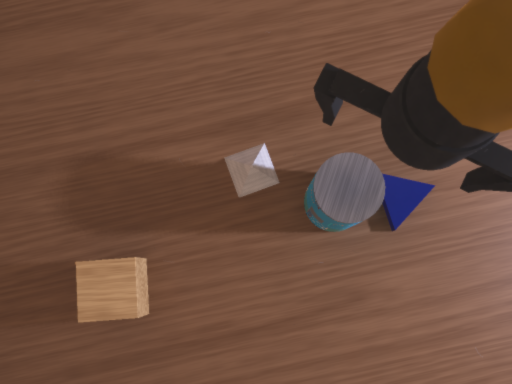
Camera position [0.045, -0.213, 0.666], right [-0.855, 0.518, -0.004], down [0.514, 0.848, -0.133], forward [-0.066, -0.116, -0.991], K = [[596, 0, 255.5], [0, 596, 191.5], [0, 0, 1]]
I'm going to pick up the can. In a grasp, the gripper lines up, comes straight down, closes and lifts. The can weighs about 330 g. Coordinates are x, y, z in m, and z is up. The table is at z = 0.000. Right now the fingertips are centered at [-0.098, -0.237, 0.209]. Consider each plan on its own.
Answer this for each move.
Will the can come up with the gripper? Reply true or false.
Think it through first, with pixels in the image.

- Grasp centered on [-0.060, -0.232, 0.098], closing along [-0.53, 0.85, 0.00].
Open fingertips: [290, 172] and [393, 223]
Their height above the table: 0.098 m
Way in: clear.
The fingers overlap it by 0.024 m from their tips.
Width at the pads: 0.065 m
Once gripped, the pads press on it head-on.
Weight: about 330 g
Center of mass: [340, 195], 0.008 m horizontally from the middle of where it's gripped
The pads can hold that.
Answer: true

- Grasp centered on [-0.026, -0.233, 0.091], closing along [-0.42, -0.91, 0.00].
Open fingertips: [303, 160] and [317, 272]
Their height above the table: 0.091 m
Way in: clear.
The fingers overlap it by 0.031 m from their tips.
They only catch its edge, so the first finger pushes it aside.
Answer: false
